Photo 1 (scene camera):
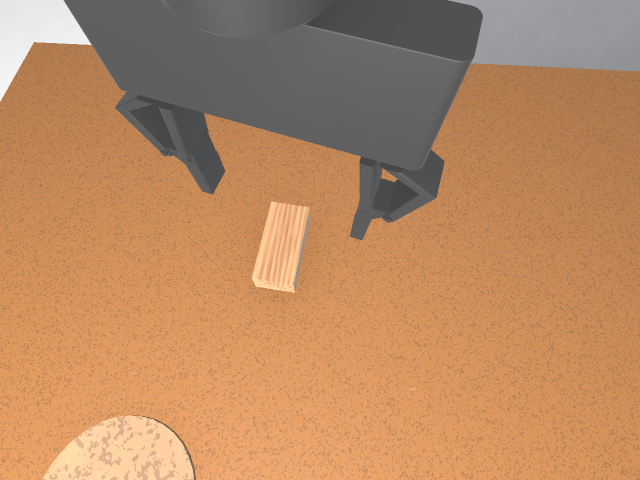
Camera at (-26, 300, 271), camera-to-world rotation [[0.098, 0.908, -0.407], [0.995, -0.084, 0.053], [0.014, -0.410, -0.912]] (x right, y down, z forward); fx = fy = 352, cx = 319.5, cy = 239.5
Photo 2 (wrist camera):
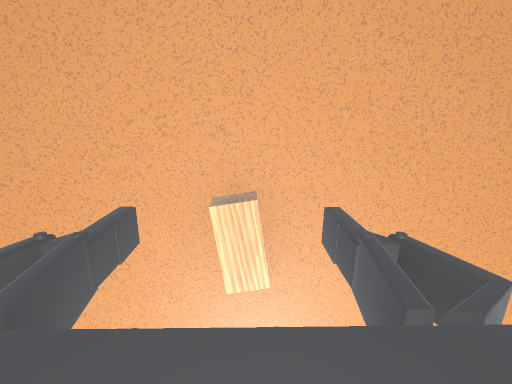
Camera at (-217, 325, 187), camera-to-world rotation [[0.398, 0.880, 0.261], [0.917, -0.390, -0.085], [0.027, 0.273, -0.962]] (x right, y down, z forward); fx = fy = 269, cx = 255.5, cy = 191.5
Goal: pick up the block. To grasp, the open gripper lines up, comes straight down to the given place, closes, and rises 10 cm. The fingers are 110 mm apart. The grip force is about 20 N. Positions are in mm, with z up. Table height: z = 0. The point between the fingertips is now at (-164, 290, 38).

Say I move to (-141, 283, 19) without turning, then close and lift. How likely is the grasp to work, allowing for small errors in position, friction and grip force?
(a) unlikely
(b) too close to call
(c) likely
b

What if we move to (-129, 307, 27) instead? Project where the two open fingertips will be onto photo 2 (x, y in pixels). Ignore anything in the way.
(193, 253) and (359, 252)
